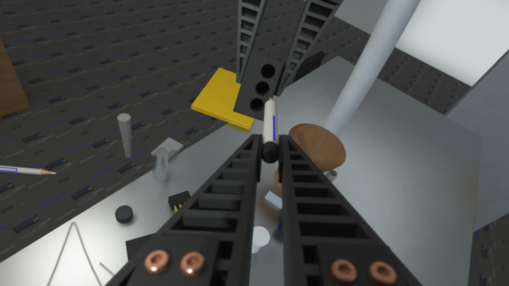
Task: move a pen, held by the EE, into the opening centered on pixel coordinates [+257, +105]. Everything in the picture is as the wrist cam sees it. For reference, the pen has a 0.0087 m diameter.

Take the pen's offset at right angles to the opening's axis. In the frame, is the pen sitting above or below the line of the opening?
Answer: Above

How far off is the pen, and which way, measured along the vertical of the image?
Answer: 6.0 mm toward the top

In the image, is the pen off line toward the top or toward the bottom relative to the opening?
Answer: Toward the top

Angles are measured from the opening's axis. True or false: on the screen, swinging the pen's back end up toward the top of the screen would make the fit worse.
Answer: False

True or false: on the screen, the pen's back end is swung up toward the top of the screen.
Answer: False

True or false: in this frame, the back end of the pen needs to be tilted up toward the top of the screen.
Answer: True

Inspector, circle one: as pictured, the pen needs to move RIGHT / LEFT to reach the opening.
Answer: Left

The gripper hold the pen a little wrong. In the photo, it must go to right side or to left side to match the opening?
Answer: Left side
